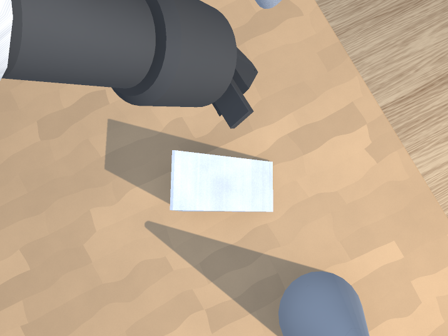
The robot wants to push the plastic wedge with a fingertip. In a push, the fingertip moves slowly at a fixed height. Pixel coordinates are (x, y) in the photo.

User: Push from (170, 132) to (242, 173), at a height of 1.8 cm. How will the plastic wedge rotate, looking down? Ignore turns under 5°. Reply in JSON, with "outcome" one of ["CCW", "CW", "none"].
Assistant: {"outcome": "CW"}

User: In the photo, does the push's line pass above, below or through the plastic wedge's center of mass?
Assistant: Above it

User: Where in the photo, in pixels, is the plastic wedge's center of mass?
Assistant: (213, 184)
